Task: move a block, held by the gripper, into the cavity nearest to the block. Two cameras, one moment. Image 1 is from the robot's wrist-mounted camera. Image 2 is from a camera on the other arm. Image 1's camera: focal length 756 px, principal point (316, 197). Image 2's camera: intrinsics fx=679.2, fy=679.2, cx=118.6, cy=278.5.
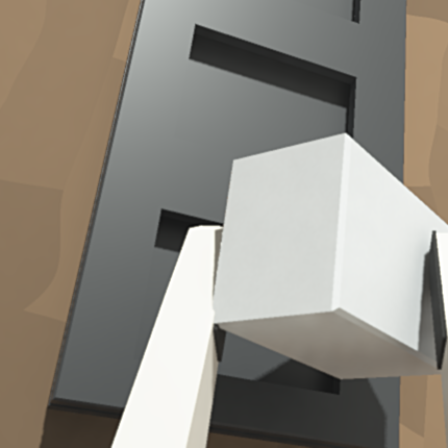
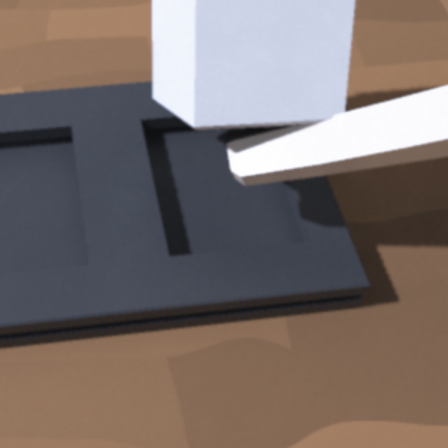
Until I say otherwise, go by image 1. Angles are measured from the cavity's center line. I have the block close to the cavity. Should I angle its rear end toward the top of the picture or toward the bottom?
Top
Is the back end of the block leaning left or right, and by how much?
Right, 33.3°
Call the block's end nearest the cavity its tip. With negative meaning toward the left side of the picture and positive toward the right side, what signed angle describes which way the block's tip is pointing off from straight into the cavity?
-33.3°
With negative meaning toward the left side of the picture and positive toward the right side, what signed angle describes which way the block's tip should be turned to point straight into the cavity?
+33.3°
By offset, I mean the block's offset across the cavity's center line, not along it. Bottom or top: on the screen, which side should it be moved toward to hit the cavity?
top
